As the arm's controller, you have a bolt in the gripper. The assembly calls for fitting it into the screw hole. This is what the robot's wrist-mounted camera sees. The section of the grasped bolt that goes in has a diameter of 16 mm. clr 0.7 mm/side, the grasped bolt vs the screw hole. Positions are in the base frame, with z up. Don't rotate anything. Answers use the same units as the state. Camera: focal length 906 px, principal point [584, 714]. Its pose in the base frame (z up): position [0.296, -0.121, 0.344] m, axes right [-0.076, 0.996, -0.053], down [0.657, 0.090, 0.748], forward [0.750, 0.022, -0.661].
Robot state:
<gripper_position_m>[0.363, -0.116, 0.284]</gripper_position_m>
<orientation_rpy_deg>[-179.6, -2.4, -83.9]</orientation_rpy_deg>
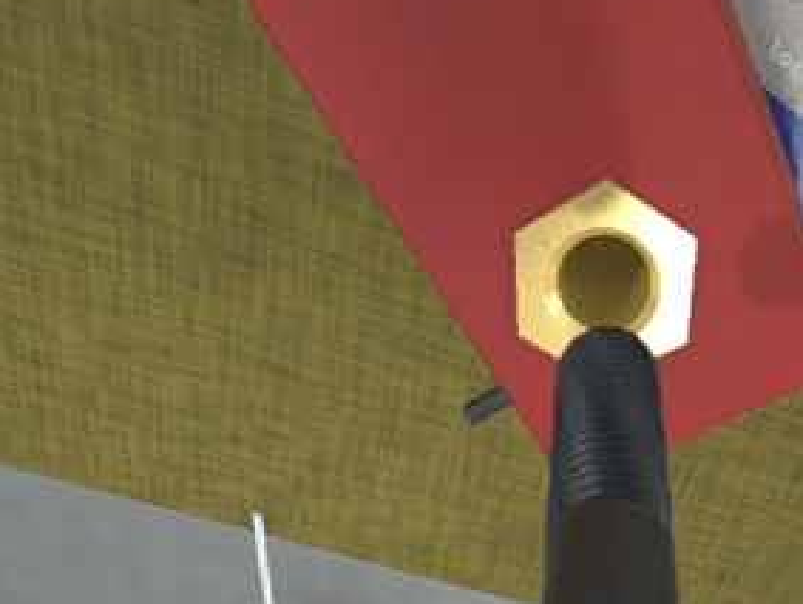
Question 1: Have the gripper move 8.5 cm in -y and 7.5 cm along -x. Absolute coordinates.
[0.288, -0.201, 0.284]

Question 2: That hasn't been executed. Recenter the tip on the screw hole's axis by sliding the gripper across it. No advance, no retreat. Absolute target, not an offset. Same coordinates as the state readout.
[0.367, -0.118, 0.284]

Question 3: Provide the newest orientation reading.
[-179.6, -2.4, -83.9]
